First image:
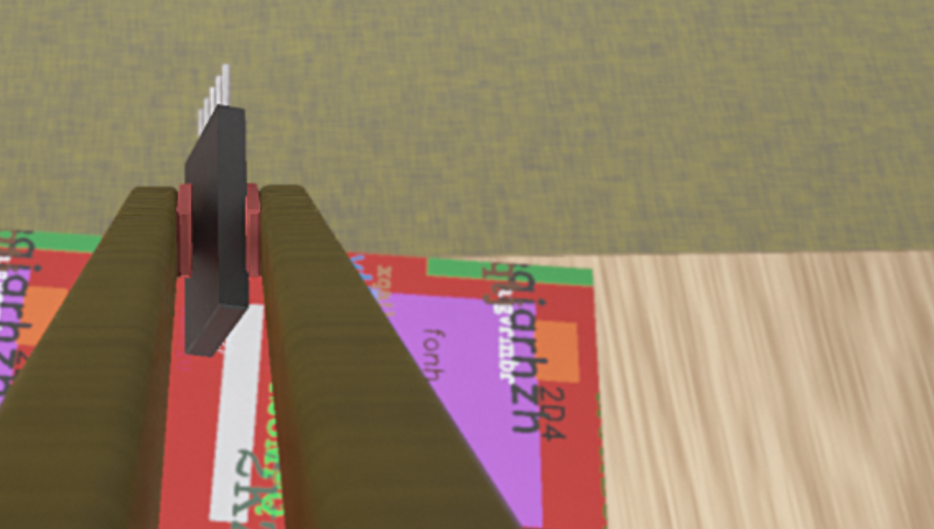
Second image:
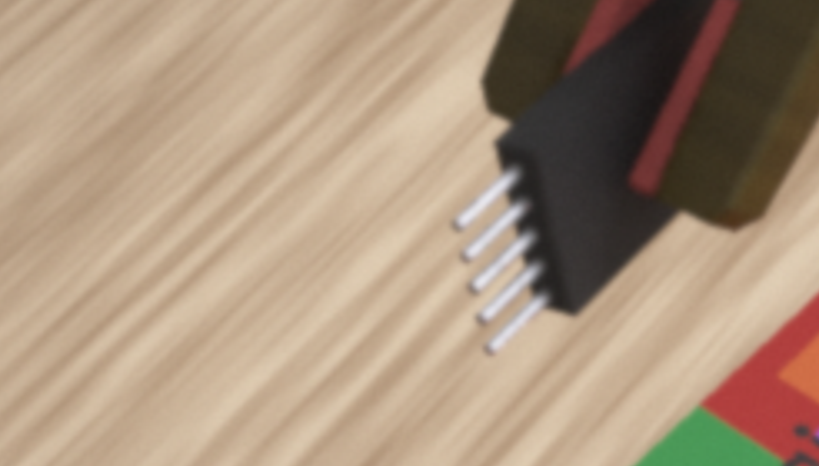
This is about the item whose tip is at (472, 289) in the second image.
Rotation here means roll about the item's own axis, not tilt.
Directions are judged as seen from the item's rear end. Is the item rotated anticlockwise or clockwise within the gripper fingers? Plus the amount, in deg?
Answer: Clockwise, 18 degrees

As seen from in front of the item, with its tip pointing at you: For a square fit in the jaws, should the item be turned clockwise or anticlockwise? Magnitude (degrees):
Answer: Clockwise, 18 degrees

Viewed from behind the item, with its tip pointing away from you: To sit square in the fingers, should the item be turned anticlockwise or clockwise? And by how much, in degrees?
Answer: Anticlockwise, 18 degrees
